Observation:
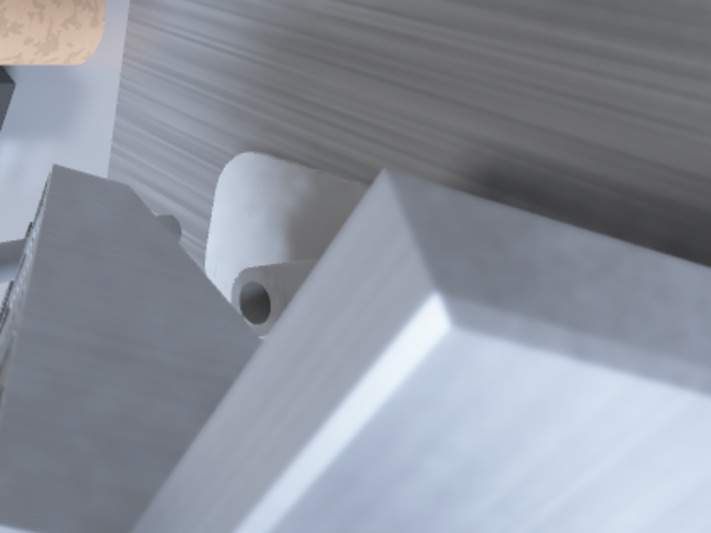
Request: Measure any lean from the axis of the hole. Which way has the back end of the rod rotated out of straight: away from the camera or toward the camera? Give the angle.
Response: Toward the camera, 8°

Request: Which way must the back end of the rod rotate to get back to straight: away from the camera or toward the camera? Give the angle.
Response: Away from the camera, 8°

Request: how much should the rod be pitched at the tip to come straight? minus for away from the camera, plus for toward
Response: +8°

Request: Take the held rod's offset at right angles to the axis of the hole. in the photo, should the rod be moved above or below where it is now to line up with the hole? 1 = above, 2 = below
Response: 2

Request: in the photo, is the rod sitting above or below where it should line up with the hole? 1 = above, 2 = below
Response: 1

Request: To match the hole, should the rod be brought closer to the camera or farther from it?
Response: Closer

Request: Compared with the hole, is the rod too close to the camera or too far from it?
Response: Too far

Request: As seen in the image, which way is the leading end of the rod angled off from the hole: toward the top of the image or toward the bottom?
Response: top

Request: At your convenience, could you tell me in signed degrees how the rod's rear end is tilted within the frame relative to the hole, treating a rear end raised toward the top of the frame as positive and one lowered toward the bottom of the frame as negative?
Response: -4°

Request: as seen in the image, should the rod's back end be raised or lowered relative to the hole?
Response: it should be raised.
